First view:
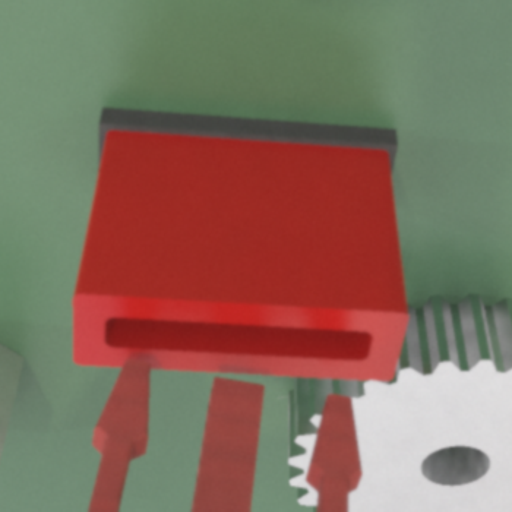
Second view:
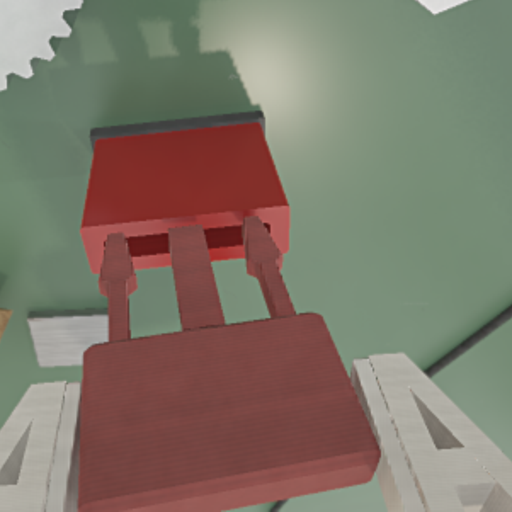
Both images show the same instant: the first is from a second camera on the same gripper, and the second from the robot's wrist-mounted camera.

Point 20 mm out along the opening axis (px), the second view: (195, 333)

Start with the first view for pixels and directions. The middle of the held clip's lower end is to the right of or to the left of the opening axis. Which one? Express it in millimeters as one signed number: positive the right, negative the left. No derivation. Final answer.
0.0

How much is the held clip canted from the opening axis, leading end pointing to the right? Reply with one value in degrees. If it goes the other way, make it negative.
4.9
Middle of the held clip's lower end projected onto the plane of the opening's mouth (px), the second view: (183, 221)

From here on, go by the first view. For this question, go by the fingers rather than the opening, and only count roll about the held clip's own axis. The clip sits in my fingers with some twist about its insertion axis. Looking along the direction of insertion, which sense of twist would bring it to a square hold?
Counterclockwise

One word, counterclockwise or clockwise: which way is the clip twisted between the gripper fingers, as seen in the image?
clockwise
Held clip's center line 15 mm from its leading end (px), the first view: (221, 502)

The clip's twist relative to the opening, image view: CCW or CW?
CW

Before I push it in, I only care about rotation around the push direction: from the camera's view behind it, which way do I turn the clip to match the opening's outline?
Counterclockwise

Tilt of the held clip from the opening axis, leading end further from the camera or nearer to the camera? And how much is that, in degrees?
Further, 1.0 degrees
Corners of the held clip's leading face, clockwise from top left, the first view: (125, 358), (353, 397), (345, 419), (122, 380)
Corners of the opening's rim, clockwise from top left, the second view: (102, 239), (270, 221), (270, 242), (107, 259)
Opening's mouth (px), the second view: (187, 241)
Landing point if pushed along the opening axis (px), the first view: (238, 367)
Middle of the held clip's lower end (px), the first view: (237, 389)
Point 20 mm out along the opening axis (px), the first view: (233, 492)

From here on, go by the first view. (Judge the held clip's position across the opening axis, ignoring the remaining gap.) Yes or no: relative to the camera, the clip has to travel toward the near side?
Yes

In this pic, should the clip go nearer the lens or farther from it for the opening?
Nearer
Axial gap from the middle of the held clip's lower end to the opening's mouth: 3.1 mm
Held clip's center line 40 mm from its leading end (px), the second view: (233, 485)
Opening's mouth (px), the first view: (239, 339)
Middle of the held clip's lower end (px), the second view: (184, 232)

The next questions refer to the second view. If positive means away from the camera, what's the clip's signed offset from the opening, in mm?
-5.6 mm

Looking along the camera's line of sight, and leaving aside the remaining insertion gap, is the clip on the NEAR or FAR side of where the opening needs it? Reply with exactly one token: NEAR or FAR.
NEAR
